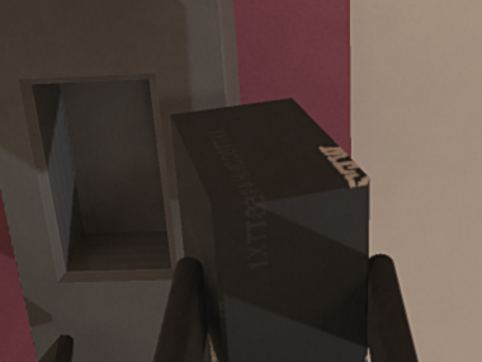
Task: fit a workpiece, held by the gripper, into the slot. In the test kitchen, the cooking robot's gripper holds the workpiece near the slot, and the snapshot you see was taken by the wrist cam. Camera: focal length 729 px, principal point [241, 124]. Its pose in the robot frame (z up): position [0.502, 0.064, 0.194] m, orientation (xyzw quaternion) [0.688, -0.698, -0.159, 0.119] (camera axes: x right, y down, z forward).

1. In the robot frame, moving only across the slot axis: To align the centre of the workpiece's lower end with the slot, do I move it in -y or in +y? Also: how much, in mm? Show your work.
Move right ≈ -30.4 mm, along [-0.32, -0.95, 0.00]
Move away from the camera ≈ 13.8 mm, along [-0.95, 0.32, 0.00]
y: -30.4 × -0.95 + 13.8 × 0.32 = 33.3 mm
=> +y, 33.3 mm

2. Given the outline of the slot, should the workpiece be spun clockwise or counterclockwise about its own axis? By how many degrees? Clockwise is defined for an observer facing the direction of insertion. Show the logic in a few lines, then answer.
Across its leading end, its midline runs from [183, 221] to [291, 203]
Matched to the slot, that would run from [183, 222] to [291, 202]
So it's rolled about 1° clockwise
=> Counterclockwise, 1 degree

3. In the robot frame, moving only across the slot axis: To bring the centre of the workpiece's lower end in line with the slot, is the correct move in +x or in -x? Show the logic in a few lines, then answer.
Move right ≈ -30.4 mm, along [-0.32, -0.95, 0.00]
Move away from the camera ≈ 13.8 mm, along [-0.95, 0.32, 0.00]
x: -30.4 × -0.32 + 13.8 × -0.95 = -3.4 mm
=> -x

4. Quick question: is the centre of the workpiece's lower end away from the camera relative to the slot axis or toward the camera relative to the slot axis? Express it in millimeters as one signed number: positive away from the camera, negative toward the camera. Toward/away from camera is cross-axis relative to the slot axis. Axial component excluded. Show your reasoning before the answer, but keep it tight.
Leading end at [238, 212], slot at [103, 184]
Gap along the axis ≈ 18.7 mm
Pushed straight in, it lands at [242, 172]
Its miss has a component of 52.2 px toward the camera
Scale that way ≈ 3.77 px/mm
Offset = 52.2 / 3.77 = 13.8 mm
=> -13.8

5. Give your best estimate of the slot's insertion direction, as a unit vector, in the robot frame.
[0.00, 0.00, -1.00]

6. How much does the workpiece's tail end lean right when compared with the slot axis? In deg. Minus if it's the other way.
16

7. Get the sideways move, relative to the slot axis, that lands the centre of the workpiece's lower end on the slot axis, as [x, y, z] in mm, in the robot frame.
[-3.4, 33.2, 0.0]

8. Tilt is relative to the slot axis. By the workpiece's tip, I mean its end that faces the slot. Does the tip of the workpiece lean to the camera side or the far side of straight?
It leans to the far side, by 7°.
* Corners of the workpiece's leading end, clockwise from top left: [173, 116], [287, 100], [294, 295], [192, 315]
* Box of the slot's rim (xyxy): [28, 82, 170, 275]
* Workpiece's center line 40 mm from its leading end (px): [297, 326]
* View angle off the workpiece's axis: 31 degrees
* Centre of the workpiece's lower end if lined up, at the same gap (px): [83, 225]
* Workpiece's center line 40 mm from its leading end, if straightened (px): [224, 338]
